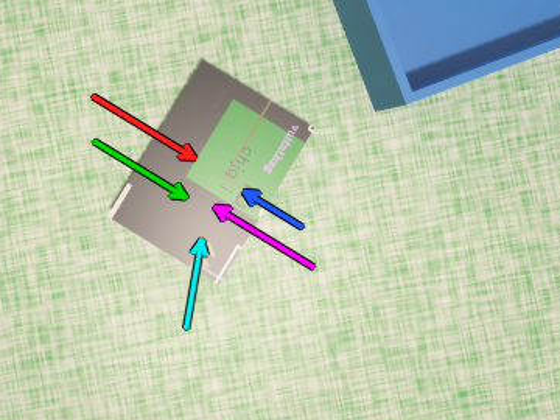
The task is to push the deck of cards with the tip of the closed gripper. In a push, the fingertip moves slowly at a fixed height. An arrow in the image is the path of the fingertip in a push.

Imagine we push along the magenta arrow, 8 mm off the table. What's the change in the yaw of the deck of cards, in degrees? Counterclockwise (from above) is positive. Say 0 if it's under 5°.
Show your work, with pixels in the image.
The push goes from (312, 266) to (215, 207).
In the image, it goes mostly left.
The center of mass is at (210, 171).
The push's line passes below the center of mass.
Pushing left, below the center of mass, turns it clockwise.
Answer: -22
